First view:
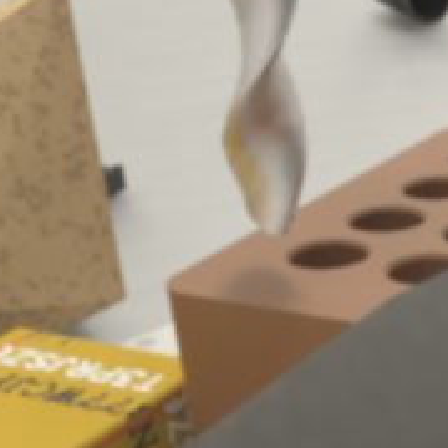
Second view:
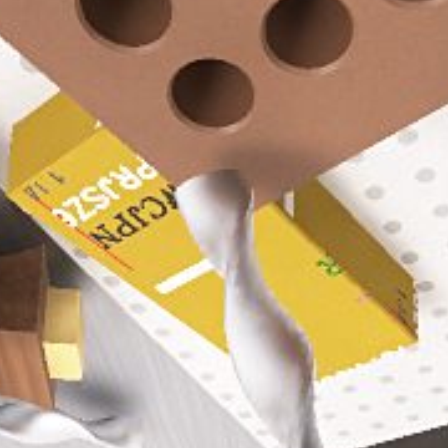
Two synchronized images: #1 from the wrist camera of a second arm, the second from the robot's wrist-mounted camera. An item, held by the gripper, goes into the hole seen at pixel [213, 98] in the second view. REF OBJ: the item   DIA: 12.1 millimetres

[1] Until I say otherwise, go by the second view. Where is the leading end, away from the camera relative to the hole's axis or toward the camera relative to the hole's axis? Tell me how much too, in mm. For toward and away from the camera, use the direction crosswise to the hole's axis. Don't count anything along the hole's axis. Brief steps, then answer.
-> The second view: leading end at x=211, y=185, hole at x=213, y=98
The first view: leading end at x=267, y=213, hole at x=328, y=254
Let g be the gap along the axis, d the offset away from the second view's camera, and s the offset to the right in the second view
s ≈ 0.2 mm
In the second view it looks 11.6 mm out along the axis: 0.7 g + 0.71 d = 11.6
In the first view it looks 6.8 mm out along the axis: 0.94 g - 0.07 d - 0.33 s = 6.8
Solving: g = 7.9 mm, d = 8.5 mm
Answer: Away, 8.5 mm
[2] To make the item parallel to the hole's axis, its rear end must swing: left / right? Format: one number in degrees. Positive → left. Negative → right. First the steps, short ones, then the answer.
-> Leading end at x=211, y=185
30 mm back along its center line: x=269, y=347
If it were straight, that would be at x=206, y=355
The difference has a component of 61.9 px right
At about 6.77 px/mm, that's 61.9 / 6.77 = 9.1 mm
Its rear end leans asin(9.1 / 30) = 18° that way, so its leading end points left
Answer: 18
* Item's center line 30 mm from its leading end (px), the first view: x=260, y=29
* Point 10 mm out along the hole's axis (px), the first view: x=320, y=191
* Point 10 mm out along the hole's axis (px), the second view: x=211, y=153
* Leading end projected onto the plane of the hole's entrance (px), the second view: x=213, y=143
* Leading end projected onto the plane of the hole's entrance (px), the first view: x=274, y=263
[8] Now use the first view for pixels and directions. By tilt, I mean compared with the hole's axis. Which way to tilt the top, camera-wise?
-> Away from the camera.
